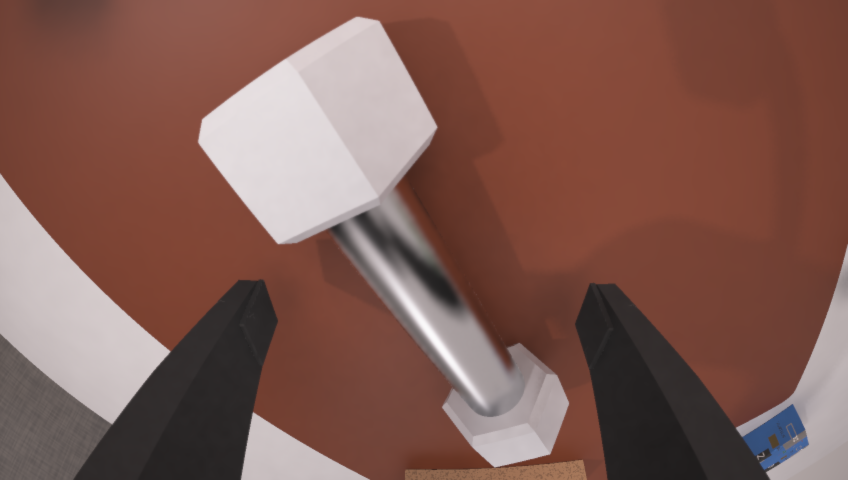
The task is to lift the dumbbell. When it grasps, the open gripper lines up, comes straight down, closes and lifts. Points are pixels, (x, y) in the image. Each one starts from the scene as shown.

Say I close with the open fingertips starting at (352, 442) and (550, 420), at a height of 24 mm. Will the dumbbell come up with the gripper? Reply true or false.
false

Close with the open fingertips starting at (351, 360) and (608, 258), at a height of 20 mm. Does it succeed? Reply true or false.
true
